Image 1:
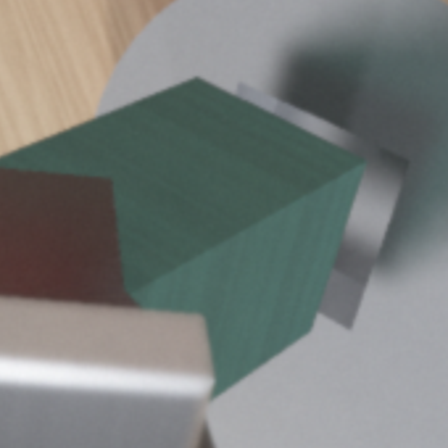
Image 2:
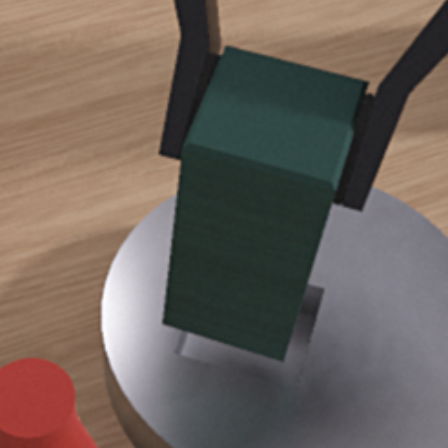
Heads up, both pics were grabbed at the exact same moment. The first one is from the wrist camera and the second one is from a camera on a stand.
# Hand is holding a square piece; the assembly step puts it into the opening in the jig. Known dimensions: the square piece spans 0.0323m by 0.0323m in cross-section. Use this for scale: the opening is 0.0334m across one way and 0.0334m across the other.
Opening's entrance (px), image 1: (295, 207)
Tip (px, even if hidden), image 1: (259, 202)
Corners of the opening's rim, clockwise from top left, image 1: (238, 81), (410, 160), (351, 331), (200, 245)
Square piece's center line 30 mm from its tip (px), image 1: (140, 267)
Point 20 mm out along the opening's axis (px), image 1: (226, 244)
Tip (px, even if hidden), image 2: (238, 296)
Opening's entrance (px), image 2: (251, 320)
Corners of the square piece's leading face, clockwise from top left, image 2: (201, 237), (307, 268), (279, 359), (167, 324)
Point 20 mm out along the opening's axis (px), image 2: (259, 278)
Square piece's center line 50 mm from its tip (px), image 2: (264, 175)
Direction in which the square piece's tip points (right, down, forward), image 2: [0.01, 0.56, 0.83]
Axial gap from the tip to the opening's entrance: 11.1 mm
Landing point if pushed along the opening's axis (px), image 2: (234, 318)
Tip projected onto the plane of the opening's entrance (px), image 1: (297, 183)
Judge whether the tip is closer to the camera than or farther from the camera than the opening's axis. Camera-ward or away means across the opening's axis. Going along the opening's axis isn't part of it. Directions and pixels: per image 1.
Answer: Closer
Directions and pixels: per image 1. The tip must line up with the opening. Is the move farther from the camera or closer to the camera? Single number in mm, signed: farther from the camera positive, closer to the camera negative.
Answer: +2.6
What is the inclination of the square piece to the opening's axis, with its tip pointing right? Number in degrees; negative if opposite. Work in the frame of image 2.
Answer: -1
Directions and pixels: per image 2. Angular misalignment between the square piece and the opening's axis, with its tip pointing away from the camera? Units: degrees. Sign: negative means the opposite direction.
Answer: 0
